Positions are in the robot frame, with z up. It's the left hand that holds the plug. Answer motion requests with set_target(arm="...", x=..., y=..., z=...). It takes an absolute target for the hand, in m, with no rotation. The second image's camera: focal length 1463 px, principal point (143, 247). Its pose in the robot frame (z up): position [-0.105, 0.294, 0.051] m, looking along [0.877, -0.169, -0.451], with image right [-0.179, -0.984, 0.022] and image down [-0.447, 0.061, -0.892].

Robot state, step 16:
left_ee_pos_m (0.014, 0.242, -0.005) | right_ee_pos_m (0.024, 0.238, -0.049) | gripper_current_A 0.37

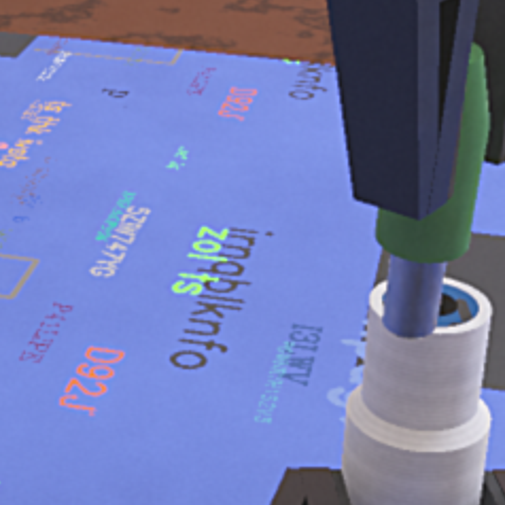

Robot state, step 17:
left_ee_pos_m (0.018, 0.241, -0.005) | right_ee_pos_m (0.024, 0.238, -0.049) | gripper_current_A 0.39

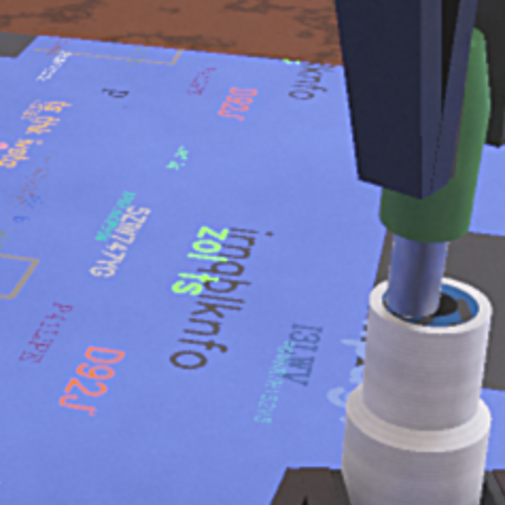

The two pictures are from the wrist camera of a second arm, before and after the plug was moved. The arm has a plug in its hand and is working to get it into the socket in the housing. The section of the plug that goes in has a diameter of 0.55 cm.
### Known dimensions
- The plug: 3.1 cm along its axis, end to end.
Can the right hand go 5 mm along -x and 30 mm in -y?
set_target(arm="right", x=0.019, y=0.208, z=-0.049)
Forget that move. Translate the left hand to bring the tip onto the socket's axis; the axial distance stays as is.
set_target(arm="left", x=0.020, y=0.238, z=-0.005)
